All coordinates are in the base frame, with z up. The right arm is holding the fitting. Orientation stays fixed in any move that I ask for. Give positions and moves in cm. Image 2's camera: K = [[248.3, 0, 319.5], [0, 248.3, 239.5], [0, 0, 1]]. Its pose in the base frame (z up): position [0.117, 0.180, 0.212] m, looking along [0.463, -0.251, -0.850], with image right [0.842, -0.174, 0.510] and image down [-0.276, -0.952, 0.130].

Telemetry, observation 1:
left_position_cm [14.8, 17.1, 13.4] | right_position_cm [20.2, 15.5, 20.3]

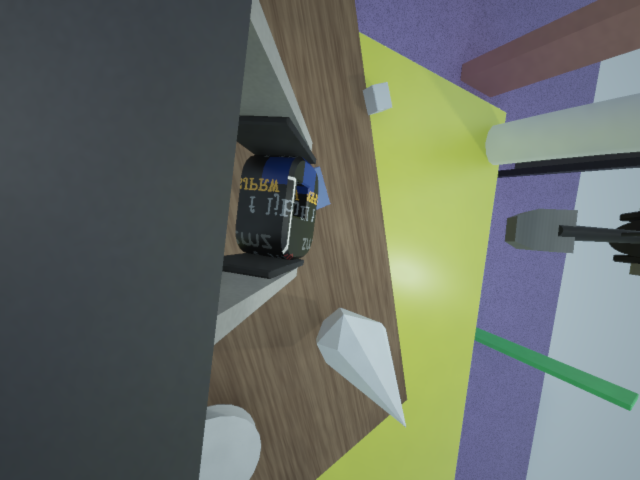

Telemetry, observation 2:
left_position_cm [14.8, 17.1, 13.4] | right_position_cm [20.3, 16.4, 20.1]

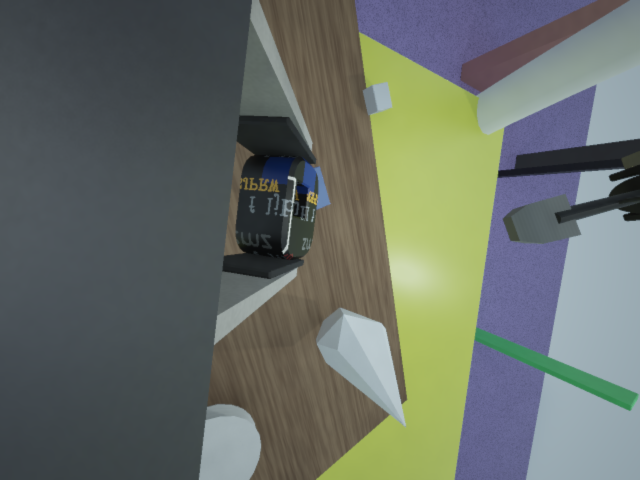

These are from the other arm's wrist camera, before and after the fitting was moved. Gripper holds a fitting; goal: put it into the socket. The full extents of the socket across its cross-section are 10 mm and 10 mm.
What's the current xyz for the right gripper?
[20.3, 16.4, 20.1]
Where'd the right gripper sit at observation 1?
[20.2, 15.5, 20.3]
